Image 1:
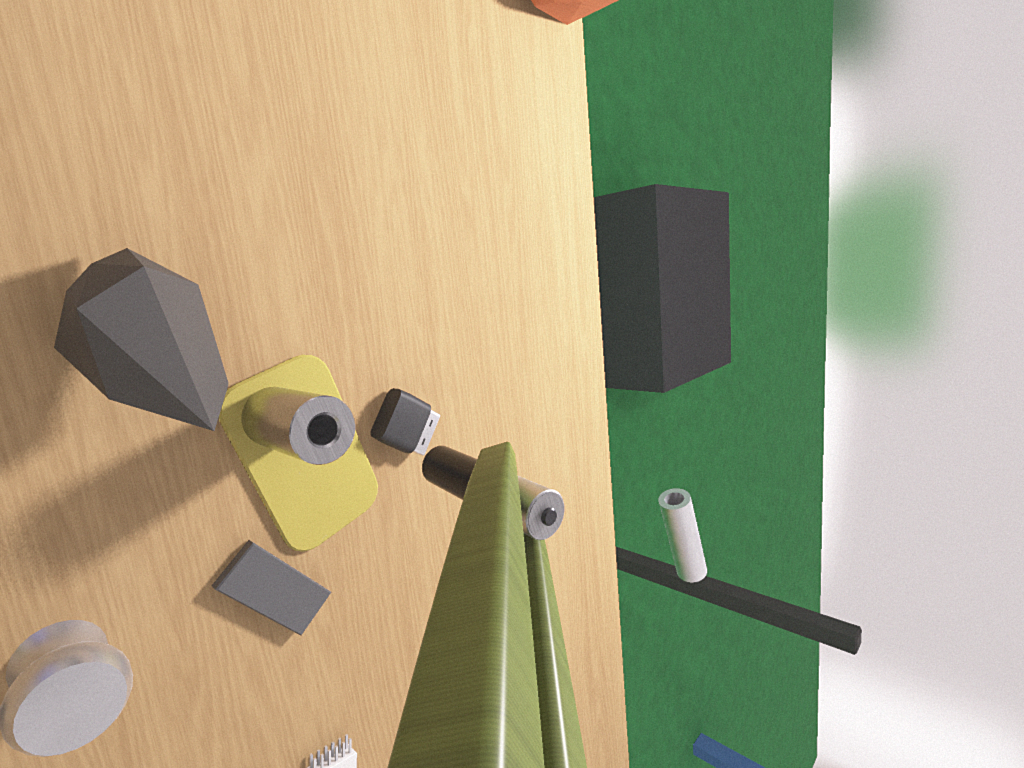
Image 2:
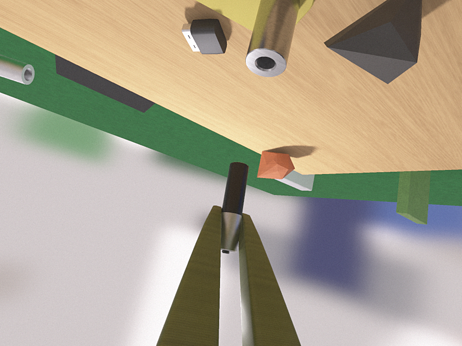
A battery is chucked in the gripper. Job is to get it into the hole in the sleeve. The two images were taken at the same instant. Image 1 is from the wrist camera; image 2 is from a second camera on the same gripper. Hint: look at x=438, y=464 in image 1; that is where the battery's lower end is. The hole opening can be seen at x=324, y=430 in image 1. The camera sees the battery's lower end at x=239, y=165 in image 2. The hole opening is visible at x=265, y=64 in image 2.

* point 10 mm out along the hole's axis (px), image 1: x=338, y=434
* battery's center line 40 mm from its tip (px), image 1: x=534, y=509
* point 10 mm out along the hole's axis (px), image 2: x=261, y=79
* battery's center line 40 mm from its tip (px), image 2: x=227, y=241
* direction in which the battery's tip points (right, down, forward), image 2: [0.16, -0.93, 0.33]
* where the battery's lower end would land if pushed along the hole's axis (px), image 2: x=263, y=63
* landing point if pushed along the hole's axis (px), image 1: x=325, y=433
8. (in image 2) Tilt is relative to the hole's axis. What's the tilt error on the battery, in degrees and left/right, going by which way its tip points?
4° left
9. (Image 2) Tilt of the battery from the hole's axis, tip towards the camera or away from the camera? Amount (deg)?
away, 8 degrees
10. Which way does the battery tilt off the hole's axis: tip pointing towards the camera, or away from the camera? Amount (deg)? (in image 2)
away, 8 degrees
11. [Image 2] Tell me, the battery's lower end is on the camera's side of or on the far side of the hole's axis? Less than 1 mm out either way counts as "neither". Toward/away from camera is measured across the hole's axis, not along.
neither
